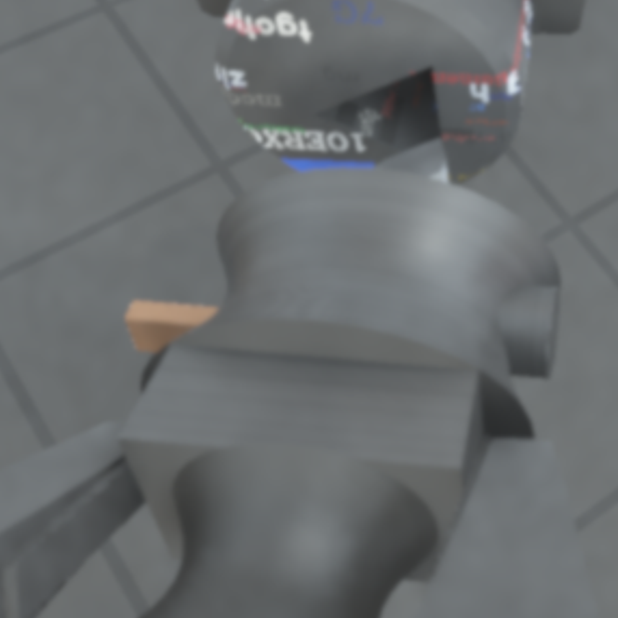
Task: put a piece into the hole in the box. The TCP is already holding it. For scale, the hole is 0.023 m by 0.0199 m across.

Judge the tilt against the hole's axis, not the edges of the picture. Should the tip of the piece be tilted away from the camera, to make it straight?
No
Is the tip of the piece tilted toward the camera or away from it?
away
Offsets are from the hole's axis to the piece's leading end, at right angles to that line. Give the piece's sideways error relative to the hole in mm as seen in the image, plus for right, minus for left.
+5.3 mm
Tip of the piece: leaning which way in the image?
Right
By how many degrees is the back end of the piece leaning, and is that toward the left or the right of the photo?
4°, toward the left.
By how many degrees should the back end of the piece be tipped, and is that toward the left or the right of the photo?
4°, toward the right.
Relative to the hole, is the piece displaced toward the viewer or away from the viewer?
Toward the viewer
